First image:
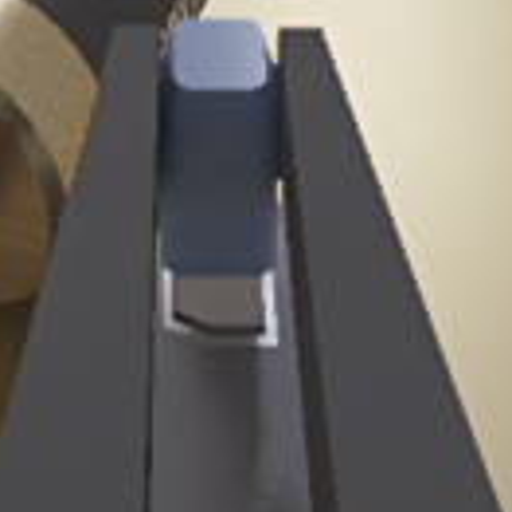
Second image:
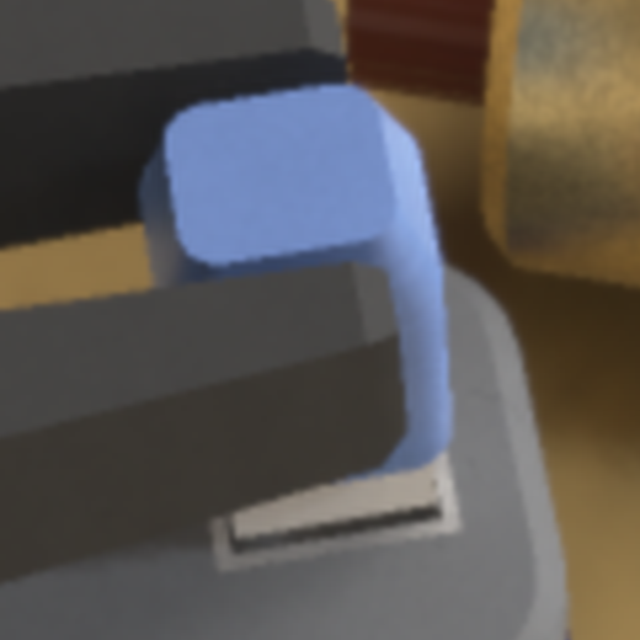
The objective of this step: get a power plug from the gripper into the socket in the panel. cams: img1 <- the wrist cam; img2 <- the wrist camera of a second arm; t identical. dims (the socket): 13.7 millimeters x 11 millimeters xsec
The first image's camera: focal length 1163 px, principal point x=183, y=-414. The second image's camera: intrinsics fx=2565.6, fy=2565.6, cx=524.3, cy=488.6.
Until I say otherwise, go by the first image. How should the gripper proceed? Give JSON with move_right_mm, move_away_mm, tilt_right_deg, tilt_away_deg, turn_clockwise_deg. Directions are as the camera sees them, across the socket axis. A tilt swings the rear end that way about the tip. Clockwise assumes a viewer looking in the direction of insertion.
{"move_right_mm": 0.2, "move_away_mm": -0.1, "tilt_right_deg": 0, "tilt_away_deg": 0, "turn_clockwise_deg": 0}
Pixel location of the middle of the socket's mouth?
x=218, y=284
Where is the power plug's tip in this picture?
x=216, y=277
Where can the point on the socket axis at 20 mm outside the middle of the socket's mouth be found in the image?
x=220, y=151
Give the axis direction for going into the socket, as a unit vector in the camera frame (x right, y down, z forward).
[0.00, 0.95, 0.31]
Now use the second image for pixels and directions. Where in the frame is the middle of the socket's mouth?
x=324, y=461
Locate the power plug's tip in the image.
x=325, y=451
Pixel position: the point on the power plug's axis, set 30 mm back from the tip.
x=284, y=201
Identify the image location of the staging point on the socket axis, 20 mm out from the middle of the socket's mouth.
x=300, y=307
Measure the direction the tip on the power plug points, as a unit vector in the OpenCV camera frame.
[0.00, 0.44, 0.90]
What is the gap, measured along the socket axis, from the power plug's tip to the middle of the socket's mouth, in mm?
1 mm
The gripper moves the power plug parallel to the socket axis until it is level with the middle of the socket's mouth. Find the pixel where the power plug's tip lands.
x=326, y=458
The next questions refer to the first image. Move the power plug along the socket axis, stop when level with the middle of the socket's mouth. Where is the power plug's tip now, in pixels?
x=216, y=283
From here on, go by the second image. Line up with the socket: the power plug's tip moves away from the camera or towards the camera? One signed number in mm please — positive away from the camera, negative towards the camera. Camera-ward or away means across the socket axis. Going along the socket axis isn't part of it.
0
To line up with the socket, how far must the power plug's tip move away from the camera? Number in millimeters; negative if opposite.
0
